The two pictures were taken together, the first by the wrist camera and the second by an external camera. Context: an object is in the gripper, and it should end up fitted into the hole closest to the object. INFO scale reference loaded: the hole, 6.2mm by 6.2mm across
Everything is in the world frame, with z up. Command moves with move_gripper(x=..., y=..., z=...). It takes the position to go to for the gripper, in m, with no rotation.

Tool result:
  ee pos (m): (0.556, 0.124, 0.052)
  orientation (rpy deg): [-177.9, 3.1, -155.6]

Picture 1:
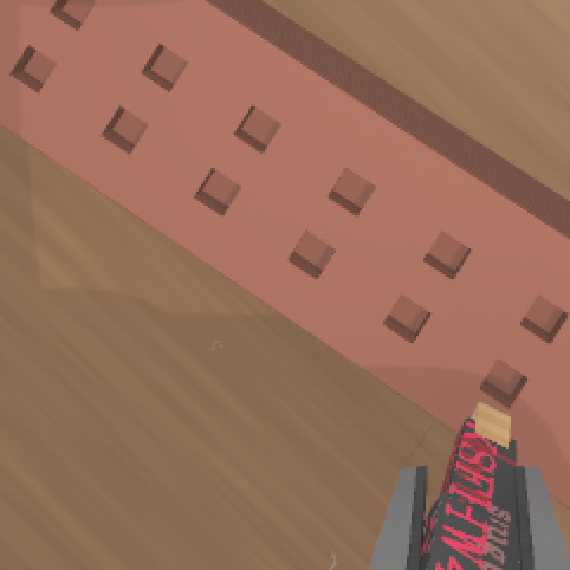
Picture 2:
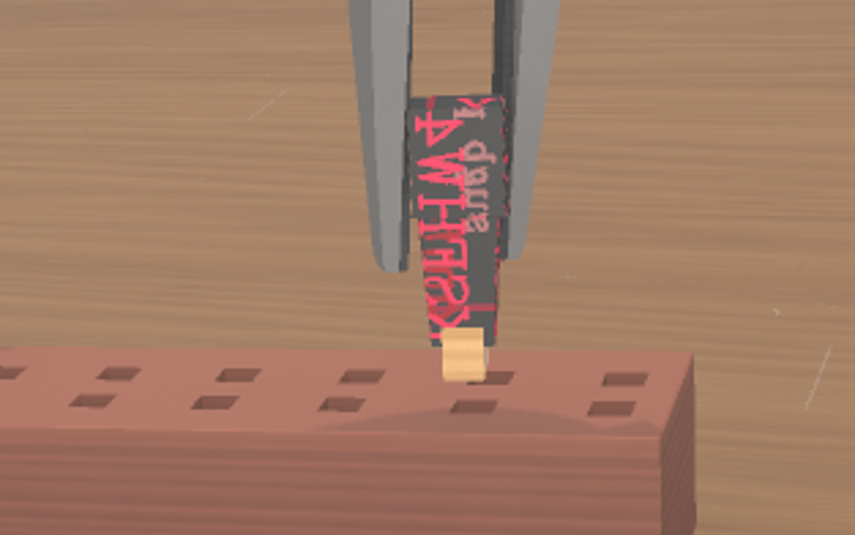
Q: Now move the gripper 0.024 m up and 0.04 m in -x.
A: move_gripper(x=0.516, y=0.124, z=0.076)
